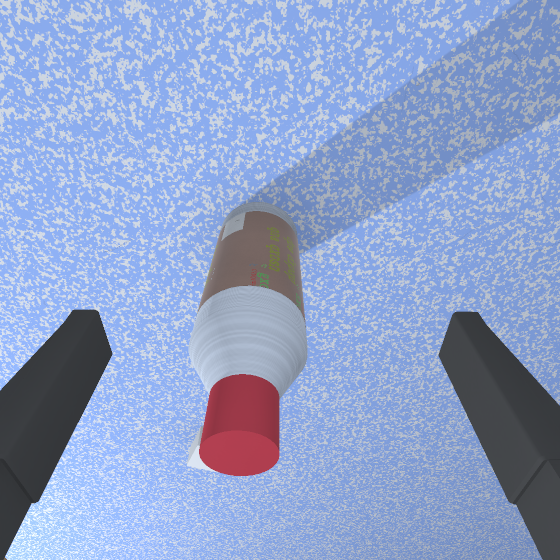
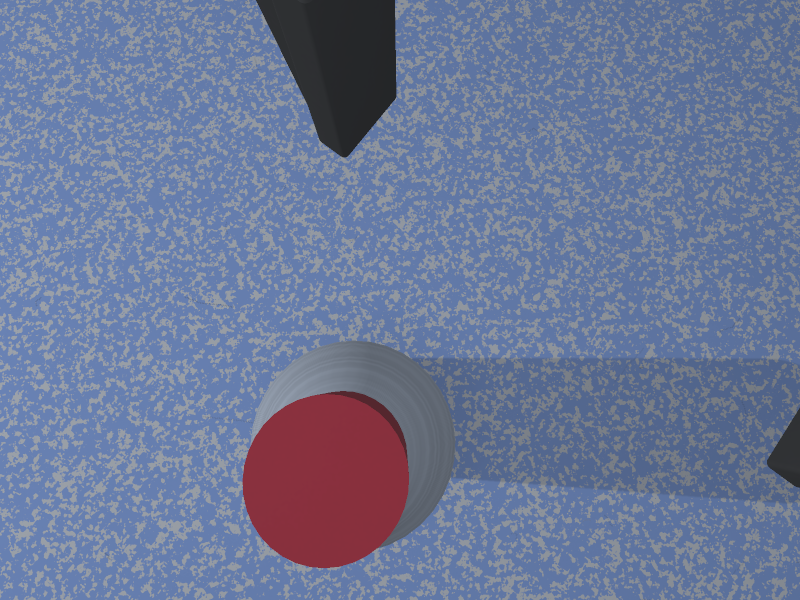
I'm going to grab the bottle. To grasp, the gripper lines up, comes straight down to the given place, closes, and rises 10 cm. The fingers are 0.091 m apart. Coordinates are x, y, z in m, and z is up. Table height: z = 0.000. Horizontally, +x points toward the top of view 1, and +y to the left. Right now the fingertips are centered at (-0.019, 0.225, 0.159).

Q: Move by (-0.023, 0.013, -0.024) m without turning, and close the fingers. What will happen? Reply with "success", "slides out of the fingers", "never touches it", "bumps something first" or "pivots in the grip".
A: never touches it

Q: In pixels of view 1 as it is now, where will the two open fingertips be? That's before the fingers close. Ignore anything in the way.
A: (114, 335) and (368, 336)

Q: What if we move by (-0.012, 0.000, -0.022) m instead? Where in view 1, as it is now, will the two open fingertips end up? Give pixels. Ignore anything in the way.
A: (140, 315) and (411, 317)
